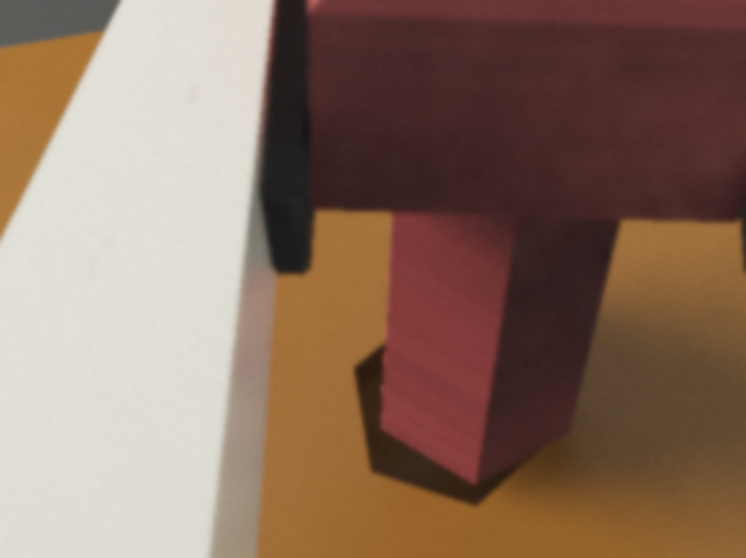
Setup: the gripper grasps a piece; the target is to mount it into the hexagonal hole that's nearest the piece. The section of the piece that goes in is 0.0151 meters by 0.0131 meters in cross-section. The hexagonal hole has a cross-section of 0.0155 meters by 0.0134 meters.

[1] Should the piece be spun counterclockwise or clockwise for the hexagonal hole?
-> Counterclockwise
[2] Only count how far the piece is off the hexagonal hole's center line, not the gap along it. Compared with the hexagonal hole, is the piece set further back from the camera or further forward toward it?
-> Further back
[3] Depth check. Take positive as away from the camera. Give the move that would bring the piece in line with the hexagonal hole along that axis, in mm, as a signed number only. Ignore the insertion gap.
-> -1
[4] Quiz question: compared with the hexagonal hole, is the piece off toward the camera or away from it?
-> Away from it
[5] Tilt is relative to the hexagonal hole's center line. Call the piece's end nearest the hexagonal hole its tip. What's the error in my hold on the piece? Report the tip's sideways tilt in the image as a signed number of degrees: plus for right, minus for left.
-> -3°
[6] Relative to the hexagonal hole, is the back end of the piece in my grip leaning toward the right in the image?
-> Yes
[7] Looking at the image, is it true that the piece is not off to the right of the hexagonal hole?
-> No
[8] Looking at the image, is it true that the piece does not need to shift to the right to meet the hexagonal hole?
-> Yes
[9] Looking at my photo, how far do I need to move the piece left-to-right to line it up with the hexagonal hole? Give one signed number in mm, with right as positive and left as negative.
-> -2 mm
